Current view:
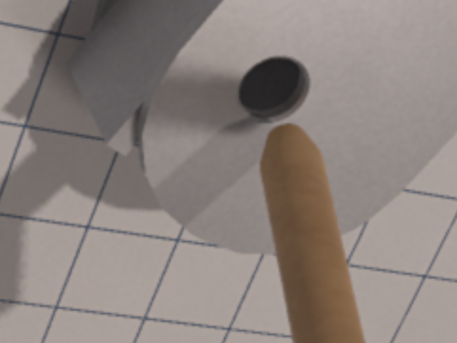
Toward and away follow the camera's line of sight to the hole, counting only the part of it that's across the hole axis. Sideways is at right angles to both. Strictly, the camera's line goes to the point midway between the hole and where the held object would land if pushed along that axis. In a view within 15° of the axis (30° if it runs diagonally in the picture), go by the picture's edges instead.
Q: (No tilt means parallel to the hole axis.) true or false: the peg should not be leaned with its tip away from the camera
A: false

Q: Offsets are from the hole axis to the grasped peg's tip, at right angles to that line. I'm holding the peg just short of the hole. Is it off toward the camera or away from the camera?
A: It's off away from the camera.

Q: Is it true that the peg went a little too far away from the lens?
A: Yes

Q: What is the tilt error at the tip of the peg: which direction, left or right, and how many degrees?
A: Right, 14°

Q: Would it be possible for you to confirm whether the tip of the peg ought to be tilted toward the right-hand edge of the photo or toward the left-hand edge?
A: It ought to be tilted toward the left-hand edge.

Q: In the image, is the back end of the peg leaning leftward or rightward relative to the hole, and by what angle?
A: Leftward, 14°

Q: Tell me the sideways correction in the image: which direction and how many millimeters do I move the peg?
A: Right, 2 mm
